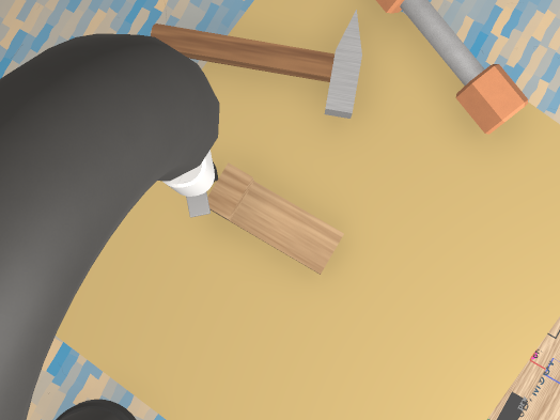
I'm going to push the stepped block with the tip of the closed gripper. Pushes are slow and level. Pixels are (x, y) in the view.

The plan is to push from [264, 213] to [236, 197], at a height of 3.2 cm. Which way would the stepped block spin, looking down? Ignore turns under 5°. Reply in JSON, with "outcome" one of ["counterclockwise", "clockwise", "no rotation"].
{"outcome": "no rotation"}
